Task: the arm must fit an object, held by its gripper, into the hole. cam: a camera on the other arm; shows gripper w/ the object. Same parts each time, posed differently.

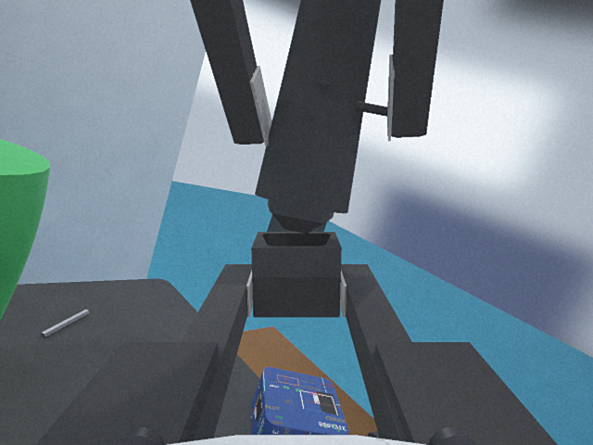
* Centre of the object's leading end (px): (296, 228)
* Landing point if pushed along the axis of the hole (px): (296, 239)
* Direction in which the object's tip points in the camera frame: [-0.19, 0.96, 0.23]

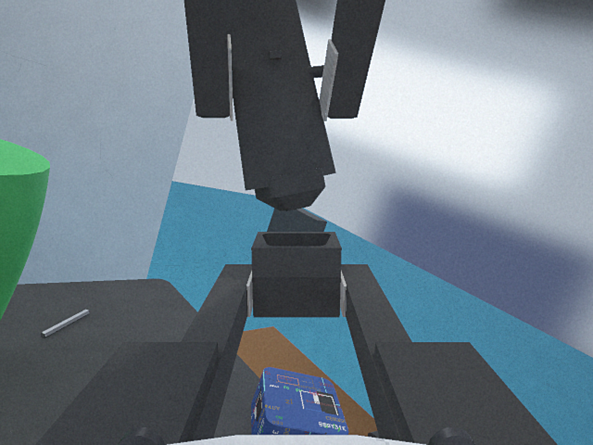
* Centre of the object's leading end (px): (296, 208)
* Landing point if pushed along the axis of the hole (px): (296, 239)
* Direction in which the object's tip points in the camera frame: [0.18, 0.97, 0.14]

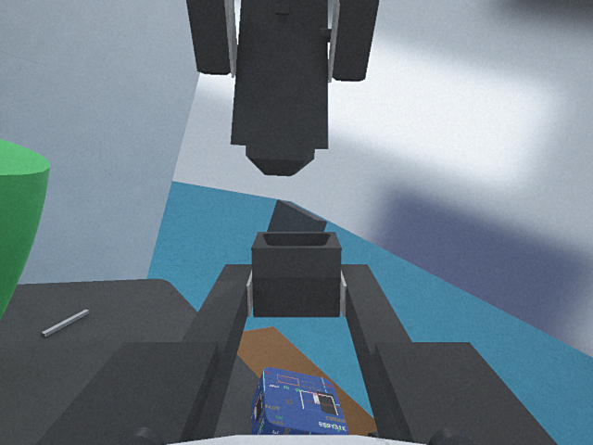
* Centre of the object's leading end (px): (278, 174)
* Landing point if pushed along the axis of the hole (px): (278, 238)
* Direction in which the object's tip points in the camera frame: [-0.05, 0.97, 0.22]

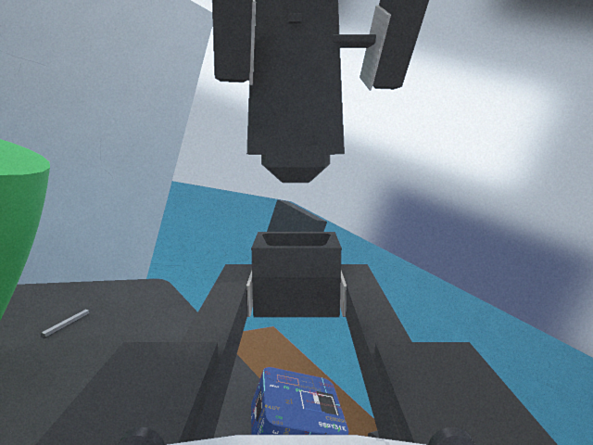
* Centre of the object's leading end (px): (295, 181)
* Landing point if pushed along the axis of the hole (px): (295, 239)
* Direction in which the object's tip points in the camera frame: [0.00, 0.97, 0.22]

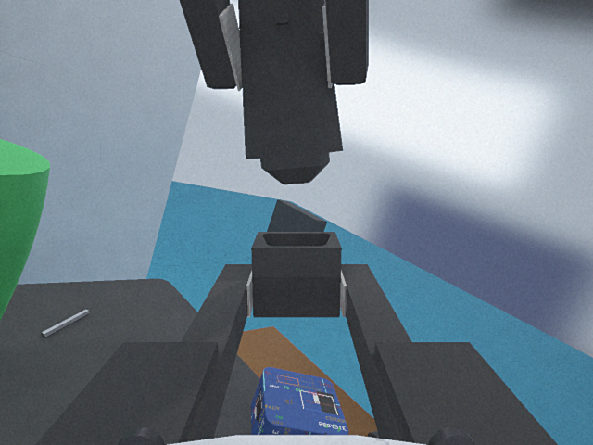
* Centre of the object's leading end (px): (296, 182)
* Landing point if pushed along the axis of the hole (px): (296, 239)
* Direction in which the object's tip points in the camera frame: [0.09, 0.97, 0.22]

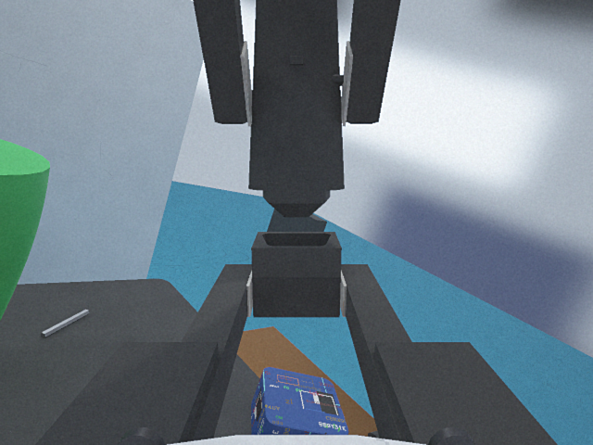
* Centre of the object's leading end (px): (296, 215)
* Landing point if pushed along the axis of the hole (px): (296, 239)
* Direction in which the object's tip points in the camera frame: [0.00, 0.97, 0.22]

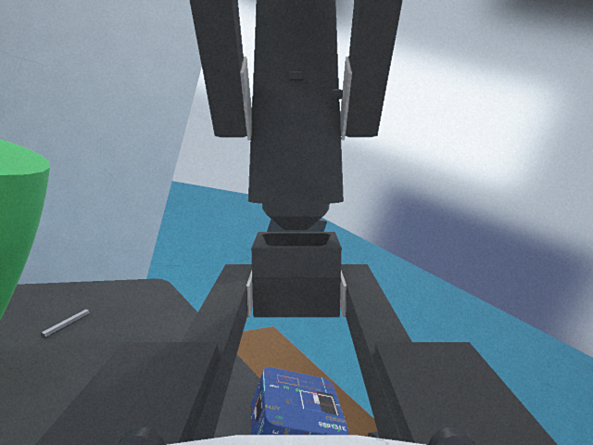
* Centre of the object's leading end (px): (295, 227)
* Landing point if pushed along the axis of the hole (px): (295, 239)
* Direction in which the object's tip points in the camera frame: [0.00, 0.97, 0.22]

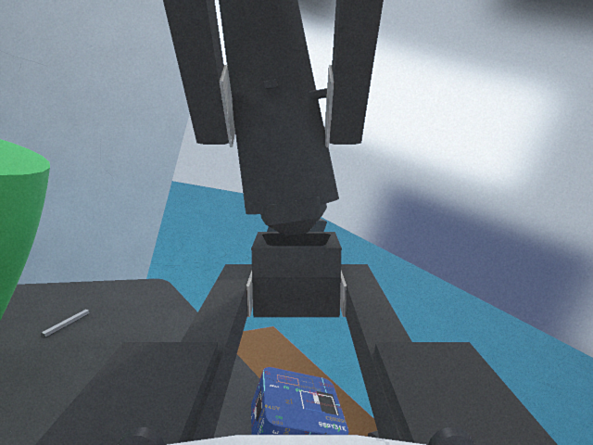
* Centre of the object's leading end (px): (296, 231)
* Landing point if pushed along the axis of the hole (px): (296, 238)
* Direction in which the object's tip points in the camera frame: [0.16, 0.96, 0.23]
